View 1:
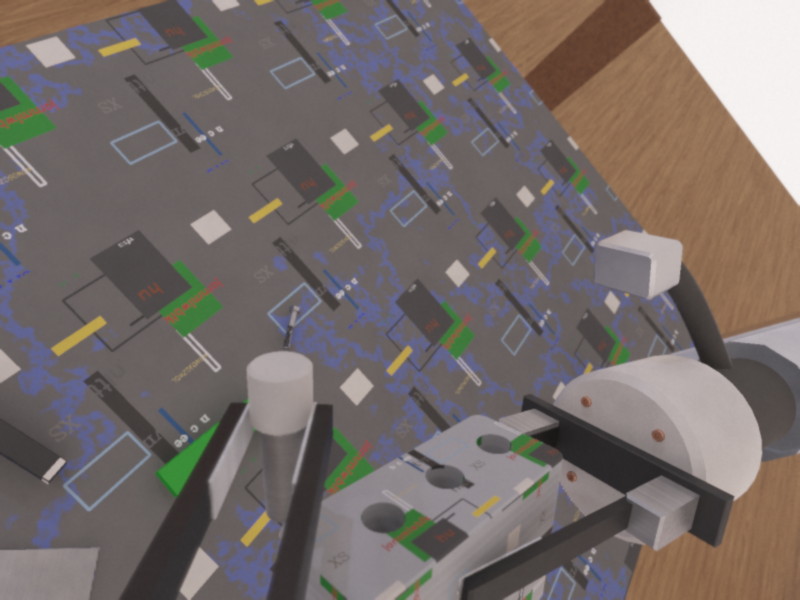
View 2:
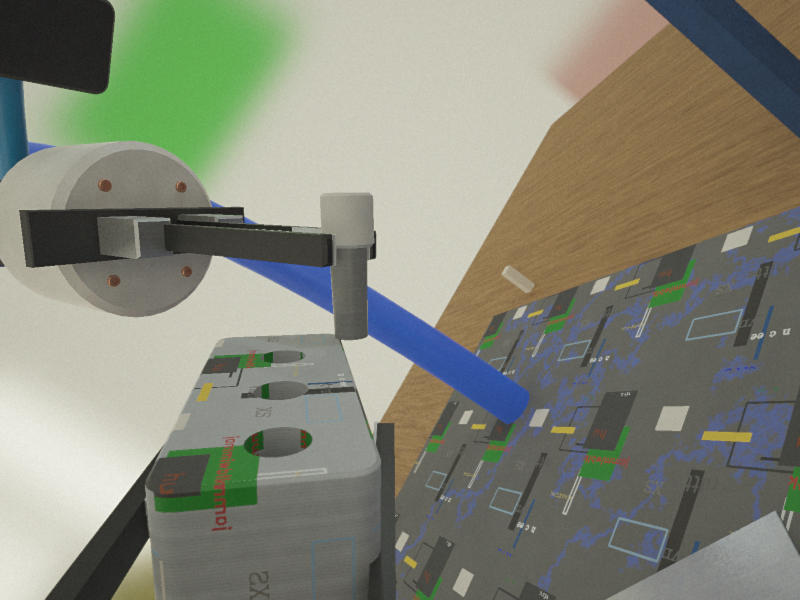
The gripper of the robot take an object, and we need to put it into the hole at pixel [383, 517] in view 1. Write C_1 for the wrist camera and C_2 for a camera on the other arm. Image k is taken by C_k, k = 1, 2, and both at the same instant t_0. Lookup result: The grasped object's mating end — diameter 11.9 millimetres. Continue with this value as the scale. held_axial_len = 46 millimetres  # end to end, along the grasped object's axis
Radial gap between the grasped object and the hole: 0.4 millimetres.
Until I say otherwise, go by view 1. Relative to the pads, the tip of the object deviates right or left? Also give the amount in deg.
Left, 0.3°

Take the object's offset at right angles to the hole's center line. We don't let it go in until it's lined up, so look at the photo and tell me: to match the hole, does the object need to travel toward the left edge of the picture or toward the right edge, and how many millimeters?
Toward the right edge, 27.8 mm

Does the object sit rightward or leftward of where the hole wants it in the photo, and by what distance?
Leftward, 27.8 mm

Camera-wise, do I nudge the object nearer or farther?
nearer

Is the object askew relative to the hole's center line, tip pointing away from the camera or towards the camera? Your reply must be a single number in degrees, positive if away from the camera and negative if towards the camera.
1.7

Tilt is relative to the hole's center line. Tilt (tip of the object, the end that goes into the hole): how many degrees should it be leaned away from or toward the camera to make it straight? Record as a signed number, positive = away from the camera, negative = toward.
-1.7°
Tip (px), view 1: [285, 508]
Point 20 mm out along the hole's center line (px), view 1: [385, 456]
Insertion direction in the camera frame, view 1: [-0.04, 0.95, 0.30]
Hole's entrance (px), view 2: [283, 356]
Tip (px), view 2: [351, 336]
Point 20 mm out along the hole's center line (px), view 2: [280, 288]
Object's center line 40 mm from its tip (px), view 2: [347, 212]
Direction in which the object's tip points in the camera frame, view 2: [0.02, 0.98, 0.18]
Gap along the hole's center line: 0.3 mm
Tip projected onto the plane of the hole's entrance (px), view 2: [351, 337]
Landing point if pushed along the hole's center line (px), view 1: [285, 509]

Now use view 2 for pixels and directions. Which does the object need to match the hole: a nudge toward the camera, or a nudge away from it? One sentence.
It needs a nudge toward the camera.

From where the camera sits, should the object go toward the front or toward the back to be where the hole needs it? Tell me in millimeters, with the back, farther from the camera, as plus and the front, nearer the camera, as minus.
-19.2 mm

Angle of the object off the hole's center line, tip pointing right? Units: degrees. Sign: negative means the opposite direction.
1.4

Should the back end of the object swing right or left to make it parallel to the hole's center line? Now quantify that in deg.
Right, 1.4°
